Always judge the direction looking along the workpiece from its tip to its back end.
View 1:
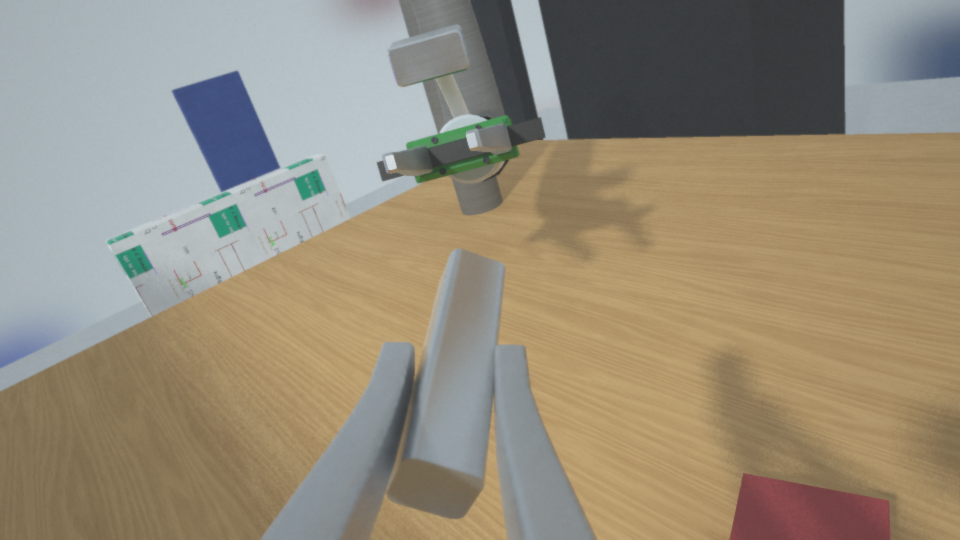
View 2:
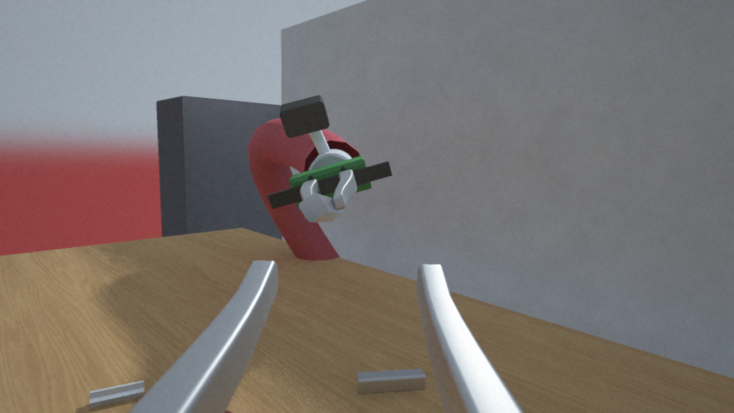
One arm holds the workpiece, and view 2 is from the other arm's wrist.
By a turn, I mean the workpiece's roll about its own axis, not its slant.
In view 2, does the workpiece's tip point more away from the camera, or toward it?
toward
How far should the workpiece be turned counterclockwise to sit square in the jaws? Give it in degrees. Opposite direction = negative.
-18.9
